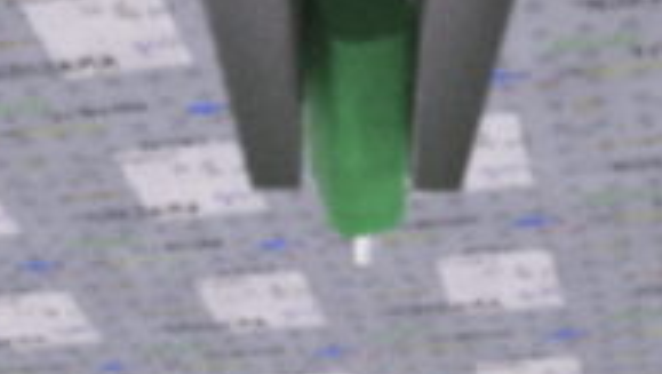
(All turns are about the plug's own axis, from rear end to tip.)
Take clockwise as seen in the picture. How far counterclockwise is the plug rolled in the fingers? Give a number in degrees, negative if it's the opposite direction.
17
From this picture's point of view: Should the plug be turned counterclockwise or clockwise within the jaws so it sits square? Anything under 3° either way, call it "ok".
Clockwise
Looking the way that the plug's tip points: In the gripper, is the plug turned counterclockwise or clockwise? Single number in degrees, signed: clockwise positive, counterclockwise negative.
-17
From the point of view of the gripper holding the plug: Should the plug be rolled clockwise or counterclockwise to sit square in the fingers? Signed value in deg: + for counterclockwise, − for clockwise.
-17
